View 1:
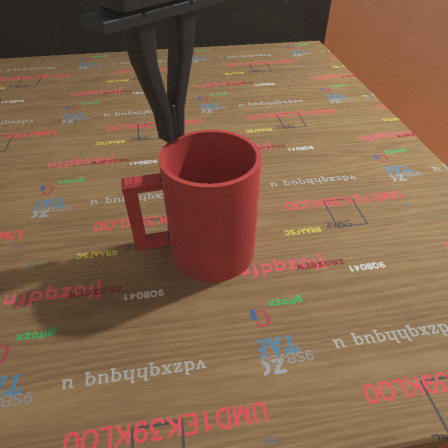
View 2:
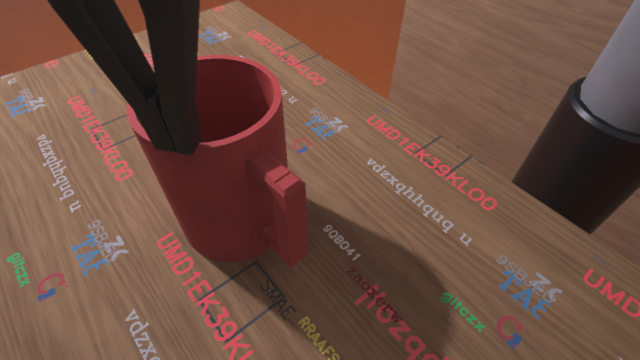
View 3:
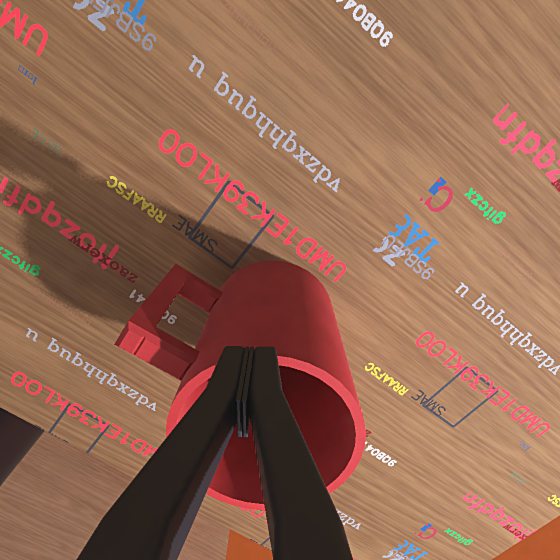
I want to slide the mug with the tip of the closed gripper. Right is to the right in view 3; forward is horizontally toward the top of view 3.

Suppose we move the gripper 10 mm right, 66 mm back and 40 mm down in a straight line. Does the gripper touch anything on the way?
Yes
